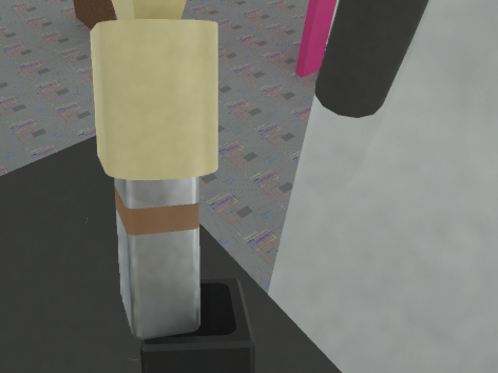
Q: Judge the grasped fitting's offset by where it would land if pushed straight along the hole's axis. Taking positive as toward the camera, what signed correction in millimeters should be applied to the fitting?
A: -0.8 mm
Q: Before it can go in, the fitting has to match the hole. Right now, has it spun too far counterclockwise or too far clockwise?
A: counterclockwise
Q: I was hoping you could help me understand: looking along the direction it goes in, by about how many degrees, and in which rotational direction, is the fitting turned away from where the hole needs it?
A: 14° counterclockwise
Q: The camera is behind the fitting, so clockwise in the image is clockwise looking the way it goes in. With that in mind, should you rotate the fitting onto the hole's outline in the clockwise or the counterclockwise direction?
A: Rotate it in the clockwise direction.
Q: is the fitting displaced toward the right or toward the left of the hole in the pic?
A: toward the left
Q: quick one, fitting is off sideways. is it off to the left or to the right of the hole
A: to the left
